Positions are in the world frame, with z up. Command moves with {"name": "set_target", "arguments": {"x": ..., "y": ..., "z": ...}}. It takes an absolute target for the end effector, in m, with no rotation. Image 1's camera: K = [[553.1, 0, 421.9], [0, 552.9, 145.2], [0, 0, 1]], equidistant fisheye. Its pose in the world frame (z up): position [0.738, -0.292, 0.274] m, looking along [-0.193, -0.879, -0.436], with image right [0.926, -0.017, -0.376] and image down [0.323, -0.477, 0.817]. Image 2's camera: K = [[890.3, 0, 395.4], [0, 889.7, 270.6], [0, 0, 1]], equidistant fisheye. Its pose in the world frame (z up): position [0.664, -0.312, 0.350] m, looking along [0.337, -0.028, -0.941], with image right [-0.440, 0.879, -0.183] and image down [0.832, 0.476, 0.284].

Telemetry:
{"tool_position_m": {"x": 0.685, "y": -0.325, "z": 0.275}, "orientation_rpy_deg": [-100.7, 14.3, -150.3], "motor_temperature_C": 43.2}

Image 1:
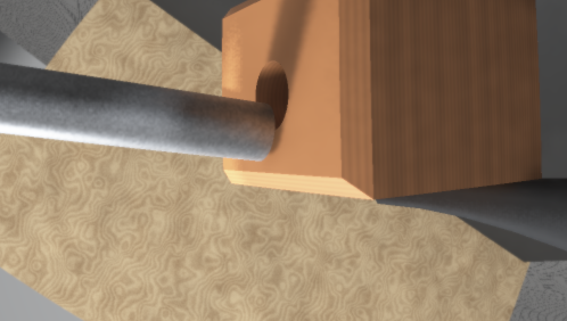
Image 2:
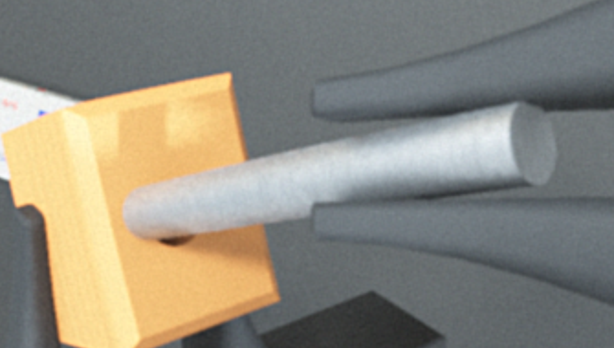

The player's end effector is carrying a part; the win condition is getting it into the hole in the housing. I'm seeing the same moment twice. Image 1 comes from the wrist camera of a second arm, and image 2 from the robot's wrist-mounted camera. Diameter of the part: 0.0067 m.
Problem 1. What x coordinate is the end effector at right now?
0.685 m

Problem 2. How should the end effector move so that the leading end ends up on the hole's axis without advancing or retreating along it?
{"name": "set_target", "arguments": {"x": 0.685, "y": -0.322, "z": 0.272}}
